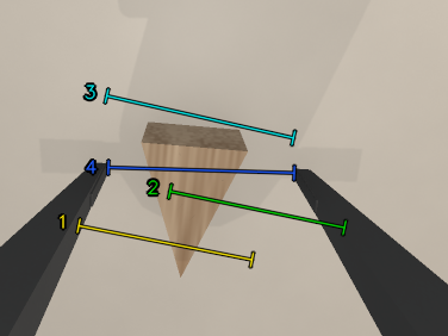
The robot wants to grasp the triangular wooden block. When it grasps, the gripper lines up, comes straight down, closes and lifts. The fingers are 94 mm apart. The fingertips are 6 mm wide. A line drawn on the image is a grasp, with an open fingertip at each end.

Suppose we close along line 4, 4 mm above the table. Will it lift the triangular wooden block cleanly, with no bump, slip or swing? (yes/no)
yes
